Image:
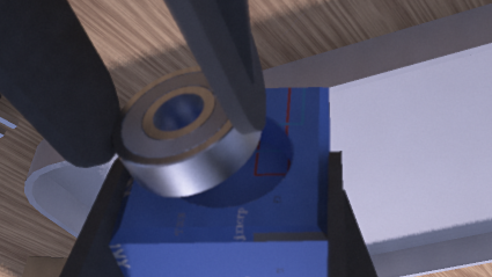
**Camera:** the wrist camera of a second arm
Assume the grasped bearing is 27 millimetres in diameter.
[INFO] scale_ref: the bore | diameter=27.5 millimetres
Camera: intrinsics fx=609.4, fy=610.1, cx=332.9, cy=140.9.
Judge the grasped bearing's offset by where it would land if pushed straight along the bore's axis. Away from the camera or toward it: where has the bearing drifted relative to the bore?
Toward it
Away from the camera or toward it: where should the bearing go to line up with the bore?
Away from it
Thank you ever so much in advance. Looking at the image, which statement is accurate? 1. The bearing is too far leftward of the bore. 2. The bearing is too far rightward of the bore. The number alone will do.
1
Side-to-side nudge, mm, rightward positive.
5.6 mm
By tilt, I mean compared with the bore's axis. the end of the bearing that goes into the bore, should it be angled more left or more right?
left
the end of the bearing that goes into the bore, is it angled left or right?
right
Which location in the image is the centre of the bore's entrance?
[227, 155]
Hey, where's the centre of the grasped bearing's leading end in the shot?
[196, 142]
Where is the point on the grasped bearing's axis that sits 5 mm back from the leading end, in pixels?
[185, 124]
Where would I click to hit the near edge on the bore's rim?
[240, 203]
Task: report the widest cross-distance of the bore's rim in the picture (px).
132 px
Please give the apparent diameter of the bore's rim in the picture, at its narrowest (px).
92 px
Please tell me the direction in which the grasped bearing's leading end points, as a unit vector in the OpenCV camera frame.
[0.23, 0.68, 0.70]
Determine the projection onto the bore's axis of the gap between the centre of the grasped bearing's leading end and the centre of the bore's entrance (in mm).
8.5 mm
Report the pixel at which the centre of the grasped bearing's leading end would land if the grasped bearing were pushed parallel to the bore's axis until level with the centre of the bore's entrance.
[203, 171]
